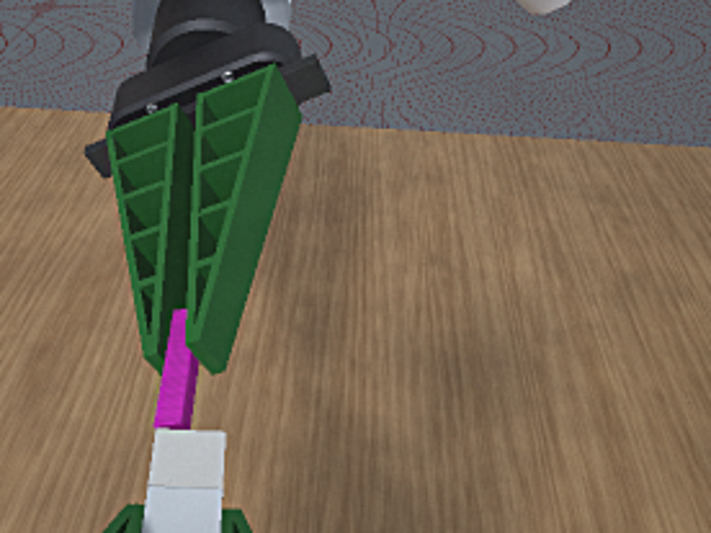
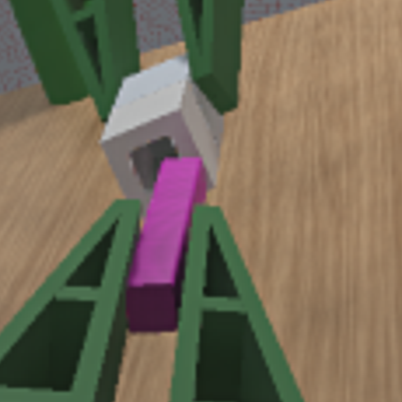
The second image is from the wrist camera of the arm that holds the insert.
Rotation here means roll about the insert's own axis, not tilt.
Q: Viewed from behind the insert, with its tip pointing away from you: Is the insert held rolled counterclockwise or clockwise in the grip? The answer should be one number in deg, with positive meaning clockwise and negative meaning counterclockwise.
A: -11

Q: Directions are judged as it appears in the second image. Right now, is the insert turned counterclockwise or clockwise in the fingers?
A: counterclockwise
